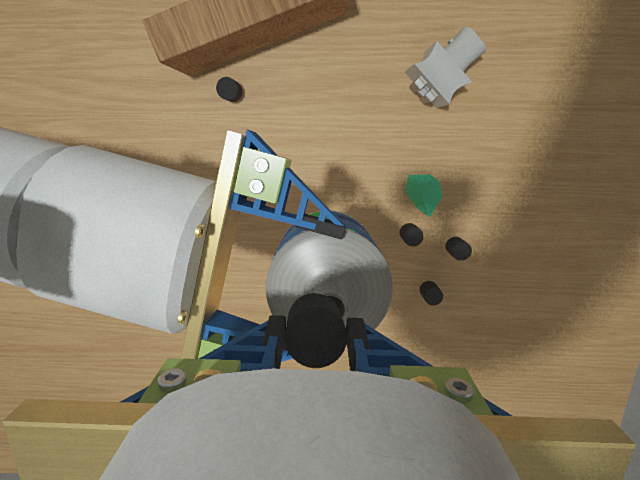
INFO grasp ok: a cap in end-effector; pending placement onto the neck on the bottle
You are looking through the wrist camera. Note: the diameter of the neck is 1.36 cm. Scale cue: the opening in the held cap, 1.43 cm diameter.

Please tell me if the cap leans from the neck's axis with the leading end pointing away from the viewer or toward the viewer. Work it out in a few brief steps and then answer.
If it were straight, the cap would be seen about 26° from end-on
It's seen about 17° from end-on
Its back end leans 26 - 17 = 9° toward the viewer, so its leading end points away from the viewer
Answer: Away

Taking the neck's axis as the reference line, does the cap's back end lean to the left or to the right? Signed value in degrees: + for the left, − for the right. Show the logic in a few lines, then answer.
Leading end at (314, 319)
10 mm back along its center line: (315, 328)
If it were straight, that would be at (313, 333)
The difference has a component of 1.5 px to the right
At about 3.08 px/mm, that's 1.5 / 3.08 = 0.5 mm
Its back end leans asin(0.5 / 10) = 3° that way, so its leading end points to the left
Answer: -3
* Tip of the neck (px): (329, 309)
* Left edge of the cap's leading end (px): (287, 319)
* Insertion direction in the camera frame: [0.03, -0.22, 0.98]
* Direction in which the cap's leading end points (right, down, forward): [-0.02, -0.06, 1.00]
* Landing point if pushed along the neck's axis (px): (314, 310)
